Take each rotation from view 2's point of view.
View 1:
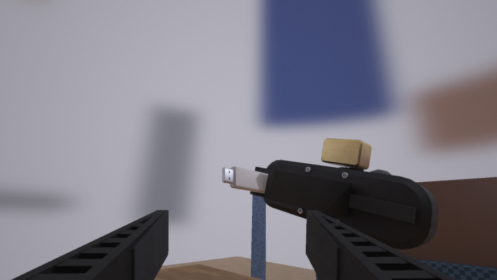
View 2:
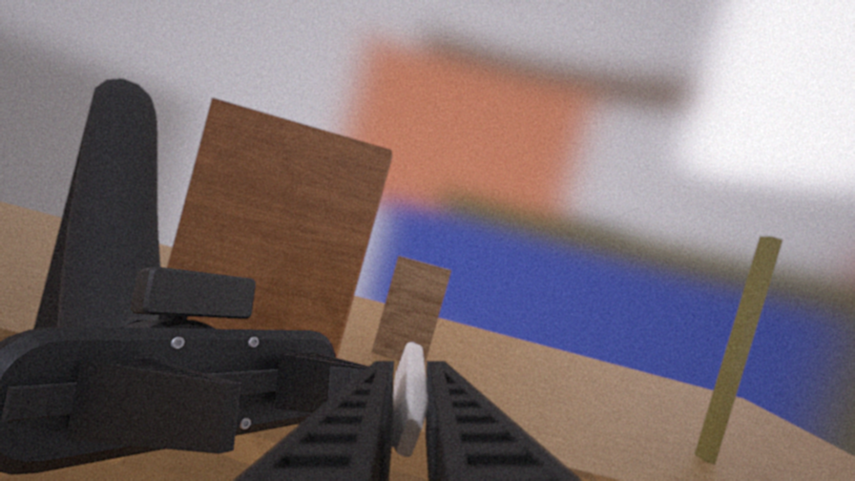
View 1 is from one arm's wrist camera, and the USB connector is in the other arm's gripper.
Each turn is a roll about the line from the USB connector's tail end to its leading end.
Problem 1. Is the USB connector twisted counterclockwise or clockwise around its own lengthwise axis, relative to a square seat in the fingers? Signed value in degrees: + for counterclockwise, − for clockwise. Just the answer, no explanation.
-19
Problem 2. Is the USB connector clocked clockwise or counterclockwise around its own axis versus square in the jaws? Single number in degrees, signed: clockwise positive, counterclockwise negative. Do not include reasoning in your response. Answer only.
+19
